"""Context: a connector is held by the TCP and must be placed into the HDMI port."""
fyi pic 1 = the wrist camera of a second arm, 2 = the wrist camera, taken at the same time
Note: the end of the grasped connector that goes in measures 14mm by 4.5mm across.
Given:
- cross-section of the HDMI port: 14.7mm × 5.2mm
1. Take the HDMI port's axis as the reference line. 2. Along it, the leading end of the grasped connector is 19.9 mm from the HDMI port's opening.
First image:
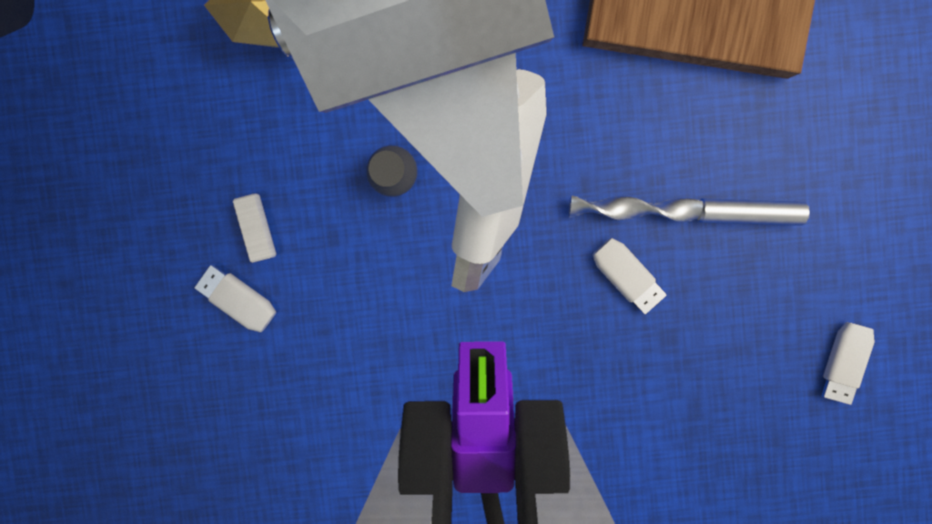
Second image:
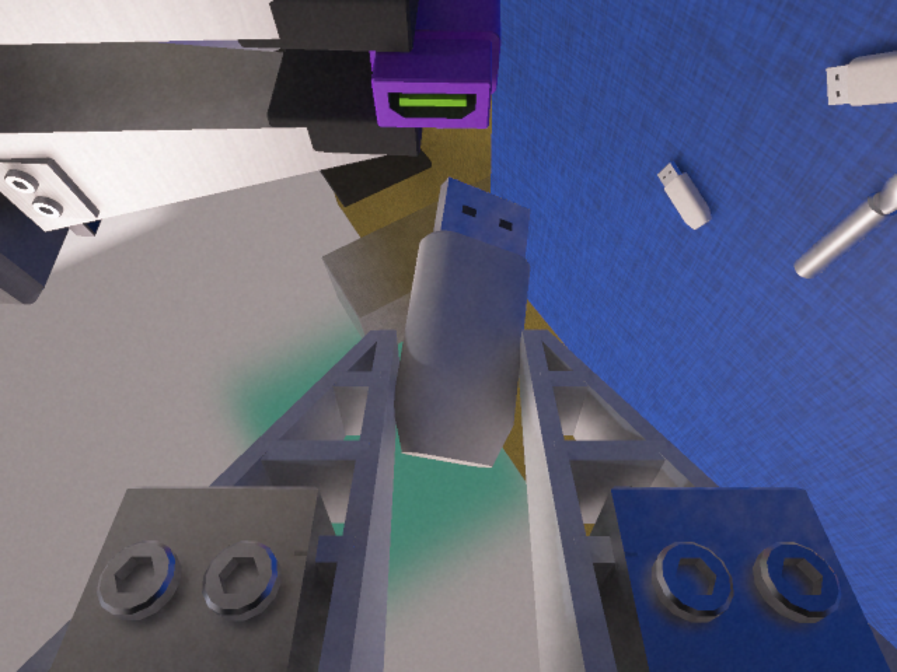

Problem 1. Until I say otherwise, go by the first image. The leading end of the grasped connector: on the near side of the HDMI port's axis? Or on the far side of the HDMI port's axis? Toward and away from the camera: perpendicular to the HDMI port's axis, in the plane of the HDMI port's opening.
far side
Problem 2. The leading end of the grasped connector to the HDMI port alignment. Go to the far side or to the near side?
near side
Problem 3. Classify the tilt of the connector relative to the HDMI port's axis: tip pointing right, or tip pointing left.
left
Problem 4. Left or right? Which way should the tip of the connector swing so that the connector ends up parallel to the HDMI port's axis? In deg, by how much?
9° right
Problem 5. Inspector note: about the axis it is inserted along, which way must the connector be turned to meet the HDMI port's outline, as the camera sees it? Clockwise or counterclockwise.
counterclockwise
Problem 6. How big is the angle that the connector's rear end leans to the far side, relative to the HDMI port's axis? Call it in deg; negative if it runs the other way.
-6
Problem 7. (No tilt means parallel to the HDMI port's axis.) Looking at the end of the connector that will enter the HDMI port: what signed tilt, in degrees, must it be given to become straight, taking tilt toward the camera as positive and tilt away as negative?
6°
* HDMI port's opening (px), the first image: (482,374)
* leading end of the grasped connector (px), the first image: (478,270)
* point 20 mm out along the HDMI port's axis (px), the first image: (481,299)
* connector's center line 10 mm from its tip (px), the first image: (486,231)
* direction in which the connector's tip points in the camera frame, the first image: [-0.14, 0.72, 0.67]
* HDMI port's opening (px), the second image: (432,106)
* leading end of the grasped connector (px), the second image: (483,198)
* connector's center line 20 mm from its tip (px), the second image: (466,322)
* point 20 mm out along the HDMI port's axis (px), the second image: (426,200)
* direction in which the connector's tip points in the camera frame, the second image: [0.14, -0.95, 0.27]
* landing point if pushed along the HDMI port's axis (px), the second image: (484,104)
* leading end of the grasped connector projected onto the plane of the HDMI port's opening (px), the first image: (479,343)
